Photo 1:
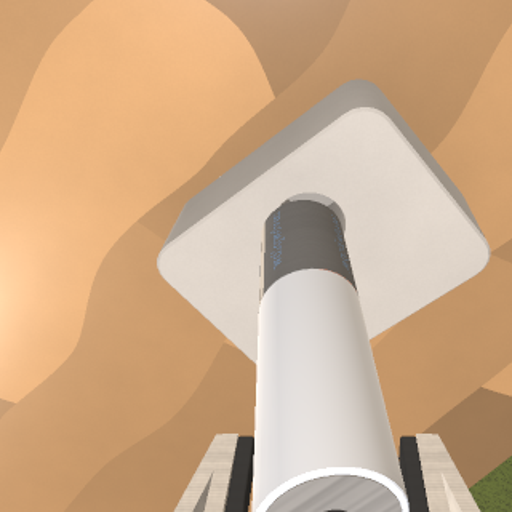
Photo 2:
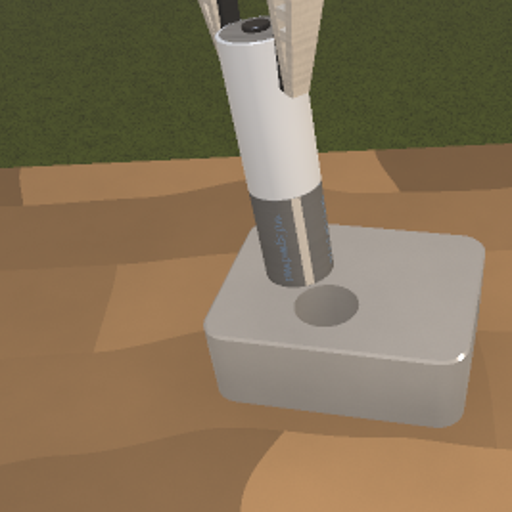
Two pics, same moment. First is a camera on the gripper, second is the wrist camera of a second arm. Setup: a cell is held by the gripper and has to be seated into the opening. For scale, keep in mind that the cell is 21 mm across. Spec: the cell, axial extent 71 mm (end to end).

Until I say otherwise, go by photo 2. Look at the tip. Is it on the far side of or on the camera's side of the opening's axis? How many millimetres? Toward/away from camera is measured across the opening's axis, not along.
Camera's side, 6.4 mm
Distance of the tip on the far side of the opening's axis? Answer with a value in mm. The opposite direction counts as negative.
-6.4
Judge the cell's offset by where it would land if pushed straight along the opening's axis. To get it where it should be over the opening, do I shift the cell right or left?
right
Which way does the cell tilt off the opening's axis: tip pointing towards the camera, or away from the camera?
Towards
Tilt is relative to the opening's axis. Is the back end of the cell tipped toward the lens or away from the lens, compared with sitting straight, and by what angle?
Away from the lens, 5°
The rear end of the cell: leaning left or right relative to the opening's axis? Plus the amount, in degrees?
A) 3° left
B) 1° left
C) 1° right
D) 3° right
A
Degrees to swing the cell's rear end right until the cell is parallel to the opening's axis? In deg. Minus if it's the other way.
3
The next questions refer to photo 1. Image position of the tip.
(302, 235)
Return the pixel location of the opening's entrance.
(309, 224)
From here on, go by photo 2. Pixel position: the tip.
(300, 269)
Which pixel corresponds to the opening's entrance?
(326, 305)
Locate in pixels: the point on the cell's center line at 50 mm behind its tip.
(271, 108)
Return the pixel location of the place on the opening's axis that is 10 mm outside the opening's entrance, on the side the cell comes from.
(324, 281)
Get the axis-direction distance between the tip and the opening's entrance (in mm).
20.7 mm
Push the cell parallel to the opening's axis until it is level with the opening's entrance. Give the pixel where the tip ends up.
(305, 319)
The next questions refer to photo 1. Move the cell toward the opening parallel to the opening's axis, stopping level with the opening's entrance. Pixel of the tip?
(305, 196)
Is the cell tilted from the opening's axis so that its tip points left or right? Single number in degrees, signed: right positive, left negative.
-6
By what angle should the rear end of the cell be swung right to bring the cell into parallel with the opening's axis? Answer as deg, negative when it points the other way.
-6
